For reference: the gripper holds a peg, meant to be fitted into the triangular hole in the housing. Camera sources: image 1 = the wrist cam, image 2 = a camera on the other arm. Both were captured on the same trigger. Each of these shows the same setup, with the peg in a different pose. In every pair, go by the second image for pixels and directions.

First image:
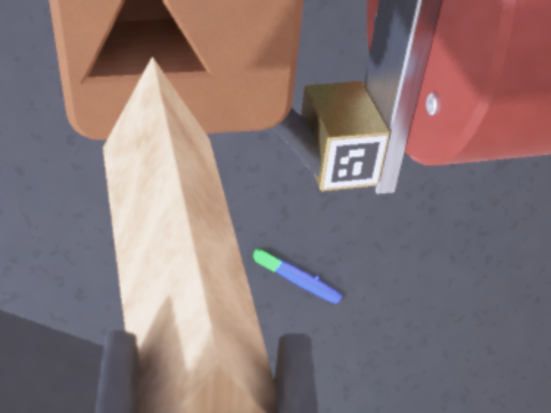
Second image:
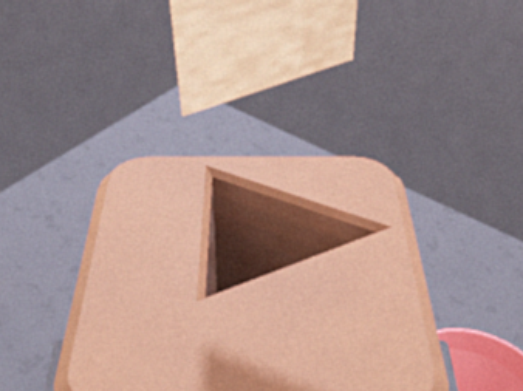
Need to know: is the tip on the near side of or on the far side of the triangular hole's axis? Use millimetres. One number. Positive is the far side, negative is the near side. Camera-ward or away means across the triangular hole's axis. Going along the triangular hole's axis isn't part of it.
0
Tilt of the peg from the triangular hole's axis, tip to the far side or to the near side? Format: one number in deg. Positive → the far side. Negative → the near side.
2
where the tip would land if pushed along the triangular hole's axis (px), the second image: (243, 227)

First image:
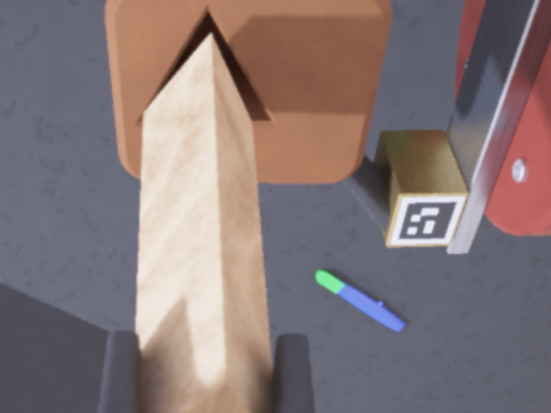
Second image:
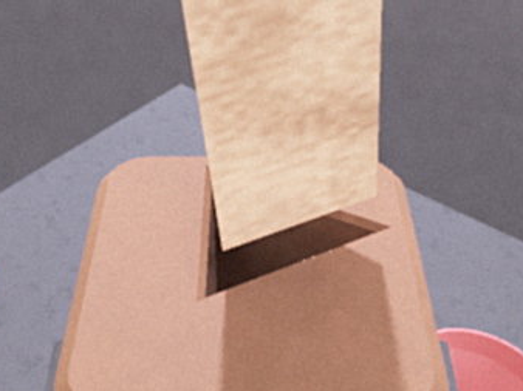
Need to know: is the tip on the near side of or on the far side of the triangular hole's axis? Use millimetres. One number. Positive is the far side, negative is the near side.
1
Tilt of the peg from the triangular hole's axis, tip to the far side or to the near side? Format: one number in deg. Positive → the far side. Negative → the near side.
2
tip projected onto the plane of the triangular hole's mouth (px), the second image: (280, 222)
